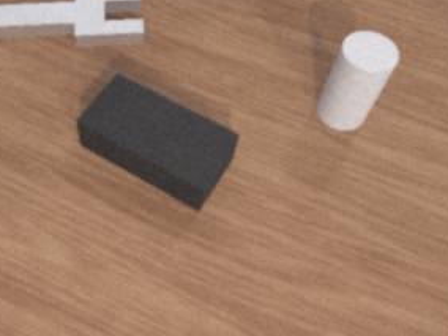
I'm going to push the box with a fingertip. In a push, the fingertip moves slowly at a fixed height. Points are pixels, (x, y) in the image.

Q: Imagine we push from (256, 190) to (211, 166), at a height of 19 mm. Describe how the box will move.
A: It slides along with almost no turn.
